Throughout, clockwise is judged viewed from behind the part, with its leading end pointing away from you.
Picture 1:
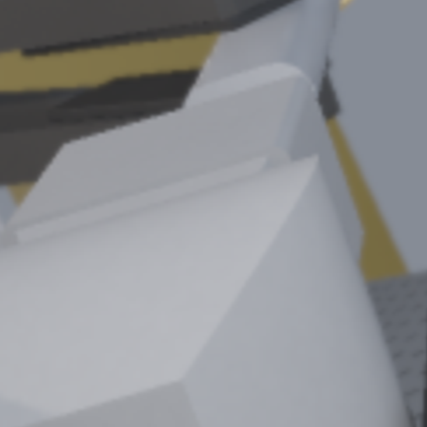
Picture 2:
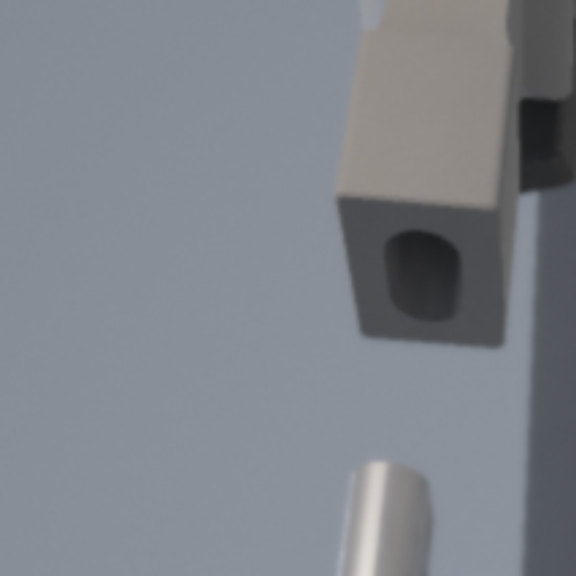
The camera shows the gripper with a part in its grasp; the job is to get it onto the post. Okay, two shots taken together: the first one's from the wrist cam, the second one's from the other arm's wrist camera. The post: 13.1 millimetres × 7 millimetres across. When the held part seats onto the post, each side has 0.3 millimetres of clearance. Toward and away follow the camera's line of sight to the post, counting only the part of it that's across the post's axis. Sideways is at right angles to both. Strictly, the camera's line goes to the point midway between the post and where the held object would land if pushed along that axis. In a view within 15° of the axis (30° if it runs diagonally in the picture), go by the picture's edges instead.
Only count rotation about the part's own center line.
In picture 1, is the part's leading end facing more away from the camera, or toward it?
Away

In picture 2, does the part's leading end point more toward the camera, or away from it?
Toward

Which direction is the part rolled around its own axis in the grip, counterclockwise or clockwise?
Counterclockwise
